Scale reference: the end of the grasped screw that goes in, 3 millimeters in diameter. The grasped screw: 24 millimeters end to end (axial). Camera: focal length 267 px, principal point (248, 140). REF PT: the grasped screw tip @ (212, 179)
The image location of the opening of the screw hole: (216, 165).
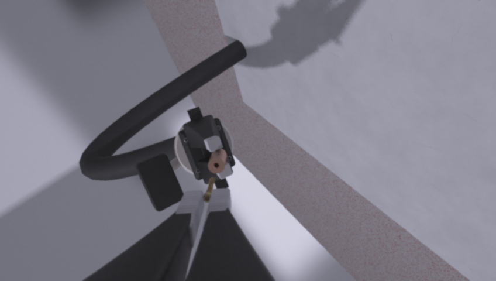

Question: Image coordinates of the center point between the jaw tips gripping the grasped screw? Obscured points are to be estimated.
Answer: (208, 198)
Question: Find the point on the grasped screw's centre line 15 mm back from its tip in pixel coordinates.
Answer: (209, 190)
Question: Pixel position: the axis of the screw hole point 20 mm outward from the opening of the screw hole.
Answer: (213, 177)
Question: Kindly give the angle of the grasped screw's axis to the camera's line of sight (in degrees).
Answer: 23
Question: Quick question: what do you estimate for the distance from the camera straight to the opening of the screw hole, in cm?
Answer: 17.9 cm
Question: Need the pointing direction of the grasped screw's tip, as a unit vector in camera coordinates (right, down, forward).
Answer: [-0.03, -0.24, 0.97]
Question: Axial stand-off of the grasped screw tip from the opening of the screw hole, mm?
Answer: 23.4 mm
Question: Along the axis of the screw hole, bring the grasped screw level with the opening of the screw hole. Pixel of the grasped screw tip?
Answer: (216, 165)
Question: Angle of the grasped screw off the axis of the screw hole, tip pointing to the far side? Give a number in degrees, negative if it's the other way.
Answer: 0
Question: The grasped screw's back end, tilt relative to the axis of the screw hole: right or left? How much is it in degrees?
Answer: 0 deg
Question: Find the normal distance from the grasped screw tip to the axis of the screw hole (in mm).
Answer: 0.1
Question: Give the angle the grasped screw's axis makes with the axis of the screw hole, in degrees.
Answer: 0
